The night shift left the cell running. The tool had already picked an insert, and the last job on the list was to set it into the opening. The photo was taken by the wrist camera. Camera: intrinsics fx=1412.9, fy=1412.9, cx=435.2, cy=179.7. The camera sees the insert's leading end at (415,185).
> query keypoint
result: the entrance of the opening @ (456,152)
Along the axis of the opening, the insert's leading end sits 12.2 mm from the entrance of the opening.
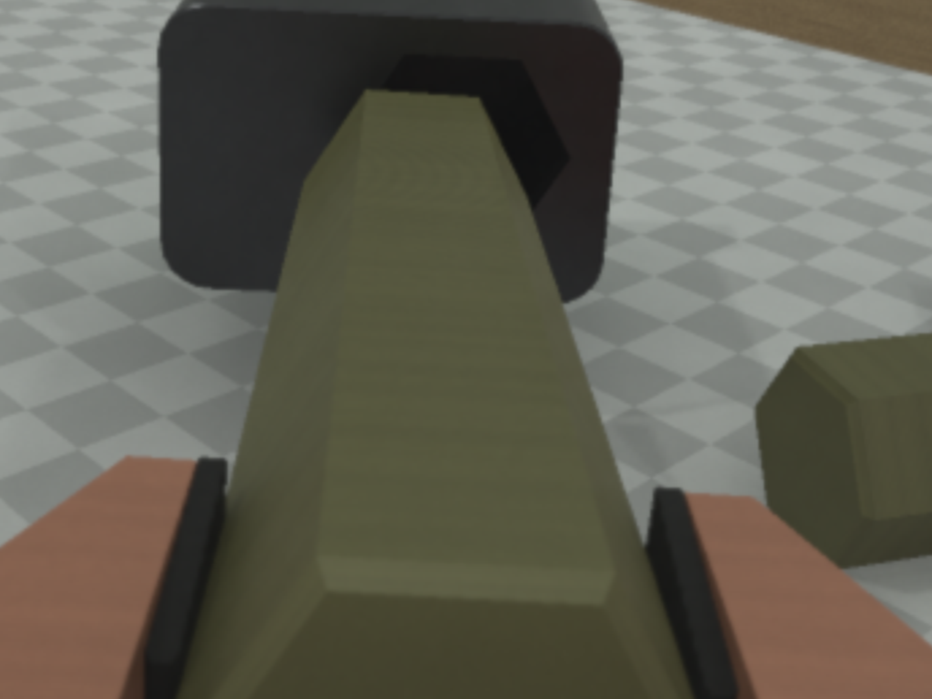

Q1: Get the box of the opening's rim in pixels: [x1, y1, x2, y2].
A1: [348, 54, 564, 246]
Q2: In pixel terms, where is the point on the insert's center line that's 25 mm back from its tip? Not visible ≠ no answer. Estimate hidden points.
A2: (418,239)
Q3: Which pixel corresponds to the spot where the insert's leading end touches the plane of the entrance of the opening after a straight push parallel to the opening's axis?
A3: (415,156)
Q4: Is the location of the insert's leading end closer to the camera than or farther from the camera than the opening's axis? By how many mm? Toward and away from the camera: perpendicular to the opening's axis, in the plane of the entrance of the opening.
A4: 0.4 mm farther
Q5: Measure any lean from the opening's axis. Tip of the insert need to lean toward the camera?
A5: Yes
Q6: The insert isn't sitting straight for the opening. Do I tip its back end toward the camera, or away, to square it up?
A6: Away
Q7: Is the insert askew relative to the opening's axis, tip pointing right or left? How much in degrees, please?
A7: 1 degree left
